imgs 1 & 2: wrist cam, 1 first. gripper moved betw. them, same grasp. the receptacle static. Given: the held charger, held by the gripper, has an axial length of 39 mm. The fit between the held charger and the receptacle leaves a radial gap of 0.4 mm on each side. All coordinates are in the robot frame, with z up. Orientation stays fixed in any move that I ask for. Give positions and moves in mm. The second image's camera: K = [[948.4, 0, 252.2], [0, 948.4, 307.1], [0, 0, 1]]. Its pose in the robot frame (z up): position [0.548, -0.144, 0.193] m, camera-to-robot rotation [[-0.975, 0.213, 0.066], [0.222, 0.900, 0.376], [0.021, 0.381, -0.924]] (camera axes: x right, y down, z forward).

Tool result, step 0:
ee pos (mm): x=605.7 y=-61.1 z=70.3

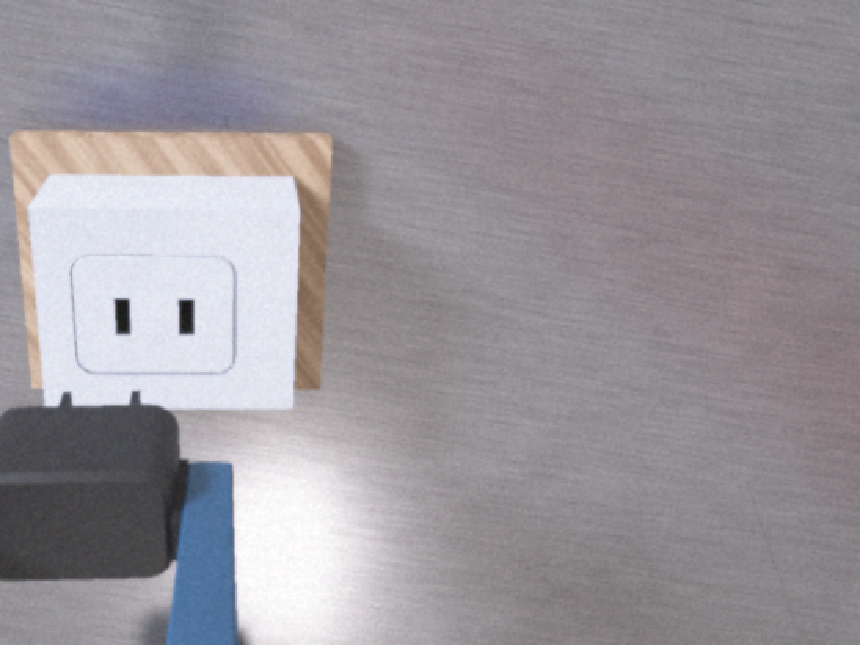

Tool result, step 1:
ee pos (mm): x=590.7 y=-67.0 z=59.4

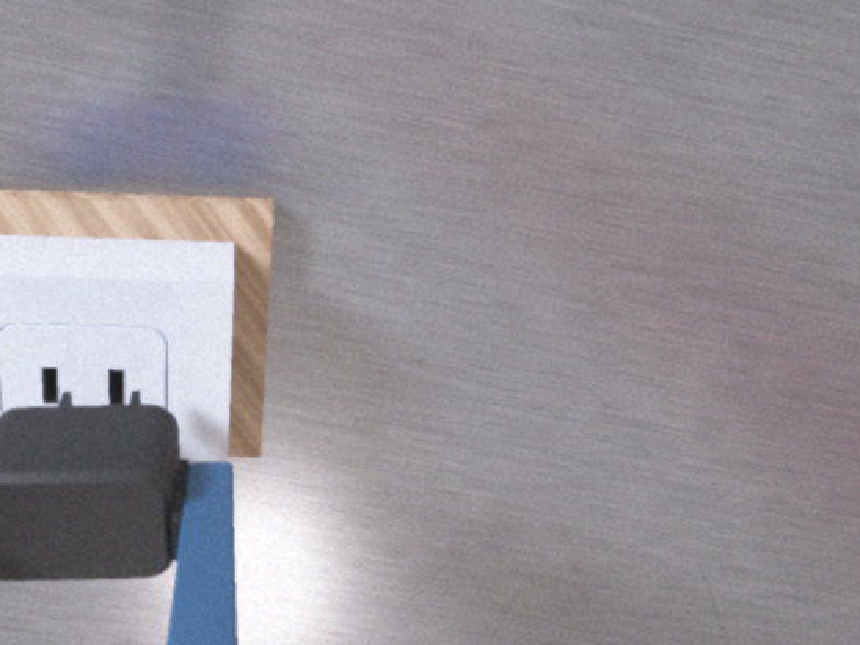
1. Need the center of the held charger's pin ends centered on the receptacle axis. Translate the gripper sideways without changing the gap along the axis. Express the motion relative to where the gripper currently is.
x=4.3 y=-1.6 z=0.0
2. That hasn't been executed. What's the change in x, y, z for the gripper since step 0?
x=-15.0 y=-5.9 z=-10.9
